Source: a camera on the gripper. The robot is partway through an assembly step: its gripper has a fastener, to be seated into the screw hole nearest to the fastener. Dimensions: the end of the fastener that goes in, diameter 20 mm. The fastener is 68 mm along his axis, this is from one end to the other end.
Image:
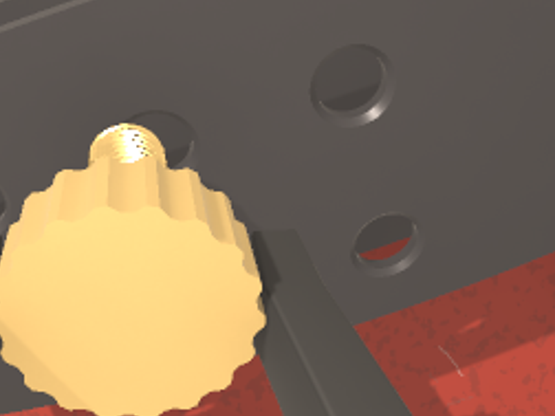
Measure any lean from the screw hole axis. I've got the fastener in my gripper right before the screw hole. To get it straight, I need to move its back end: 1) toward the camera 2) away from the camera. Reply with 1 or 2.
2

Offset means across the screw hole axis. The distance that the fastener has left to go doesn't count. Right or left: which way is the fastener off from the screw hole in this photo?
It's off to the left.

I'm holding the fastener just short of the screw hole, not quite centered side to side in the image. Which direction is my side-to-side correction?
Rightward.

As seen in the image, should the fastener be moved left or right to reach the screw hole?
Right

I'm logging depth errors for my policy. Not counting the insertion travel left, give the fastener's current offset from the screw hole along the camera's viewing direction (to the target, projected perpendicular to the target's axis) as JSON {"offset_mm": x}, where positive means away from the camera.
{"offset_mm": -4.4}

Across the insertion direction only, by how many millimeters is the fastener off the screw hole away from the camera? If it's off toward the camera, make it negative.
-4.4 mm
